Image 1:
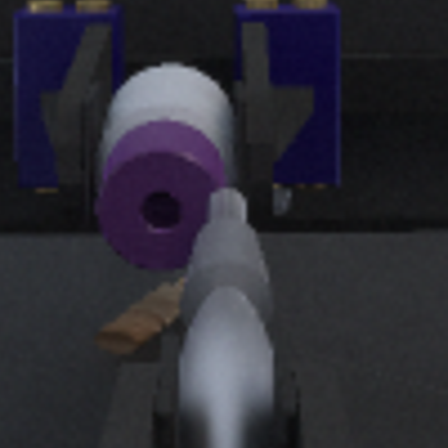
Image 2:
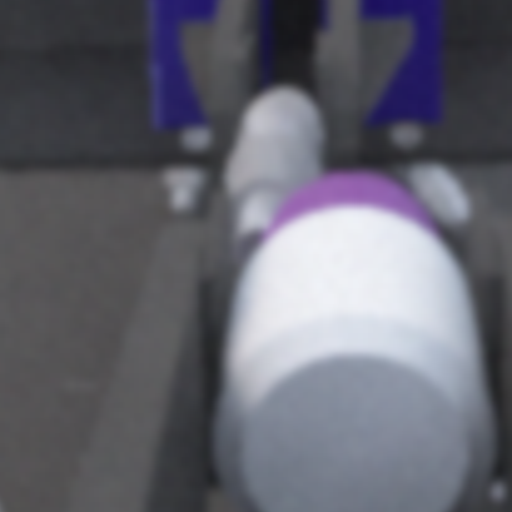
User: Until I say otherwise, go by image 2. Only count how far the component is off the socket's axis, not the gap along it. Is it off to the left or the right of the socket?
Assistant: left
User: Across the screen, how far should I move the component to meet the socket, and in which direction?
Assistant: 8 mm to the right
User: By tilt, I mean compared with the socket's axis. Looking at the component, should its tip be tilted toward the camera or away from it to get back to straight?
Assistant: away
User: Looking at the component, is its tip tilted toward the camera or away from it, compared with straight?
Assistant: toward
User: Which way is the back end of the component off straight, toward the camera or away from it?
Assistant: Away from the camera, by 3°.
